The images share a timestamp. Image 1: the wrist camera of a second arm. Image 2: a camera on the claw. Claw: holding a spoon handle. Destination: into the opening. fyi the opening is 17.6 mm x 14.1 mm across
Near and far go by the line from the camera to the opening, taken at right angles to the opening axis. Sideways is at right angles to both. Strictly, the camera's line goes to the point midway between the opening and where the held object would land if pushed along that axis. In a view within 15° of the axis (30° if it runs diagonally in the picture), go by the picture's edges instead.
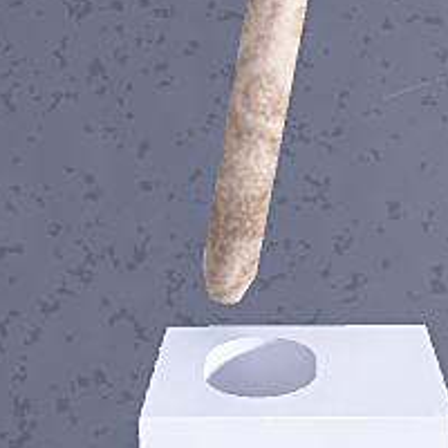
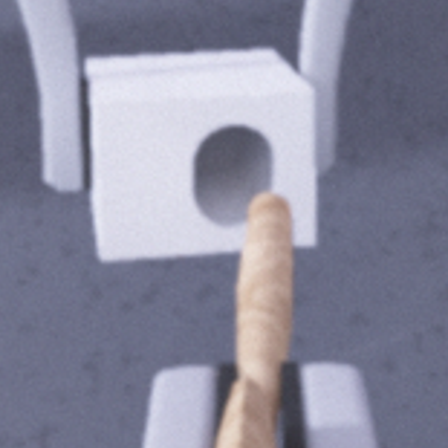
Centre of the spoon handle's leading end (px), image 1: [224, 293]
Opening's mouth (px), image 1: [260, 365]
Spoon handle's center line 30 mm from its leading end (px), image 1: [265, 64]
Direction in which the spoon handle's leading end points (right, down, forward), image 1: [-0.18, 0.94, 0.30]
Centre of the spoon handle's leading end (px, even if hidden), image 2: [271, 218]
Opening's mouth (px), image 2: [234, 176]
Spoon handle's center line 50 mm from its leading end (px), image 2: [263, 330]
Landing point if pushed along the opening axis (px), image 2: [263, 204]
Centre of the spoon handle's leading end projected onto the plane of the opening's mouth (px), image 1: [226, 349]

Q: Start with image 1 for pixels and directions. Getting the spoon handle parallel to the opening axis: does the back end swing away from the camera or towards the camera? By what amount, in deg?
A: Away, 3°

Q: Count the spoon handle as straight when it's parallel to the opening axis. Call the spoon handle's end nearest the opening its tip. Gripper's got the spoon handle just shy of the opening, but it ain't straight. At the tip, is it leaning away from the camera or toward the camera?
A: Away

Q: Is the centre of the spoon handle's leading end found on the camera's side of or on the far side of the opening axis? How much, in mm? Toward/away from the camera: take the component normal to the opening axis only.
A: Far side, 5.2 mm

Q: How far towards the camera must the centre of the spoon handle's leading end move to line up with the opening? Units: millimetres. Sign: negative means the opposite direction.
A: 5.2

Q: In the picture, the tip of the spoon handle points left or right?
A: left

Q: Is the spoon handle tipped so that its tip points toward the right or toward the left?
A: Its tip points toward the left.

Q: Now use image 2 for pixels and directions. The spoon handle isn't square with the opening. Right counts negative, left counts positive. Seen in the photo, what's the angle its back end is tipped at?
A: 9°

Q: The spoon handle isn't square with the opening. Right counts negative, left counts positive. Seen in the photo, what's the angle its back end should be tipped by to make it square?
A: -9°

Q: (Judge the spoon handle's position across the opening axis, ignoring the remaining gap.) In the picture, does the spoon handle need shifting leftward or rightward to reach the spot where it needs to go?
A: It needs shifting leftward.

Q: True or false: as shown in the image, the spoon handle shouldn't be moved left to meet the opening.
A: False

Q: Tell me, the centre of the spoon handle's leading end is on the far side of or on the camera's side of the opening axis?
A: Far side

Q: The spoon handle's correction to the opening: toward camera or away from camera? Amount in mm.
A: Toward camera, 6.5 mm.
